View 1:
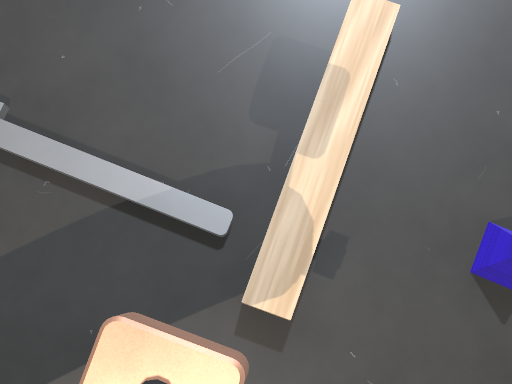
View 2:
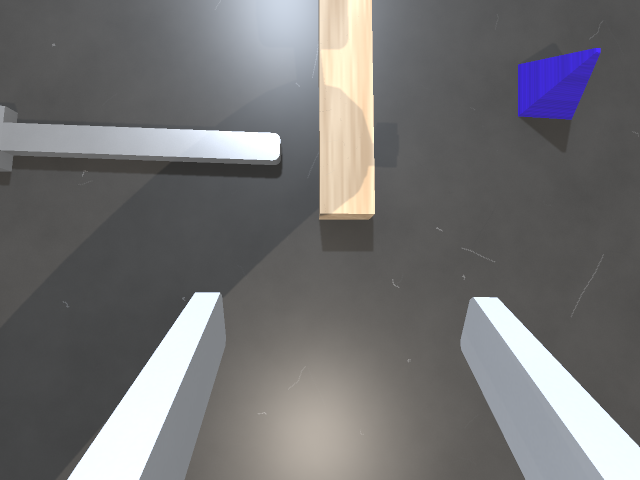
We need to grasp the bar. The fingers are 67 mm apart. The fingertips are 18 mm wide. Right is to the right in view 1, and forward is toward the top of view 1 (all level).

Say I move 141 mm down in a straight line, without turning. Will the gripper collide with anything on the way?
No
